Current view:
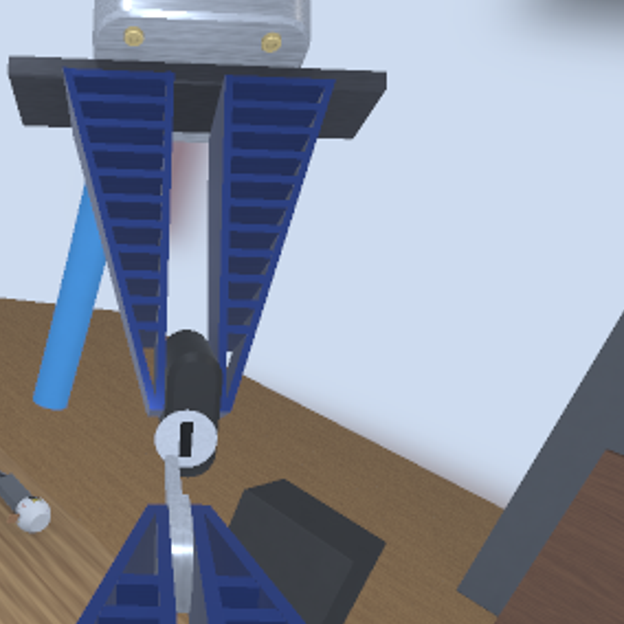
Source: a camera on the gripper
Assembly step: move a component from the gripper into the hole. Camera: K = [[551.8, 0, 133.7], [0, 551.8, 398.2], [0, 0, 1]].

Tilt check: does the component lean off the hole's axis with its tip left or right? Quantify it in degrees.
Right, 2 deg
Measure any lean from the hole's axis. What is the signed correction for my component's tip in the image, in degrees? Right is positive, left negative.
-2°
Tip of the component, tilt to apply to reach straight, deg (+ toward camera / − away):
-2°
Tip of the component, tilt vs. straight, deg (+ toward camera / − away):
2°
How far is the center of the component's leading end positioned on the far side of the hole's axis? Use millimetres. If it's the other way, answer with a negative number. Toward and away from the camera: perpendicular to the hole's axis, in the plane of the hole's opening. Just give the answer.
1.7
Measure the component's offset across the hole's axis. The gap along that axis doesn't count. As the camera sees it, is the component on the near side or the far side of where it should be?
the far side
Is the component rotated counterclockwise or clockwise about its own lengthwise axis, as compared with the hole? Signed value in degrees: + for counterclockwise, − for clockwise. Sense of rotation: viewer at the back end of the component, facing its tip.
1
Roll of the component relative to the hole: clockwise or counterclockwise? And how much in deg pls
Counterclockwise, 1 deg
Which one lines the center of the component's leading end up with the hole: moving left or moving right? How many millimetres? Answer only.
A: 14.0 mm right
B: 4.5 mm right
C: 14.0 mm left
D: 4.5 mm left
B
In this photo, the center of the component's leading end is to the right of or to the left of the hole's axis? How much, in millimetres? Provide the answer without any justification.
Left, 4.5 mm
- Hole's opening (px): [185, 439]
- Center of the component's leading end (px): [170, 466]
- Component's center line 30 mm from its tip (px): [177, 551]
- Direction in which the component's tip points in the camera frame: [0.02, -0.37, 0.93]
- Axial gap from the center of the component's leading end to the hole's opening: 9.2 mm
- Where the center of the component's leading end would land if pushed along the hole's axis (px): [168, 449]
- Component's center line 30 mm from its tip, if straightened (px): [181, 545]
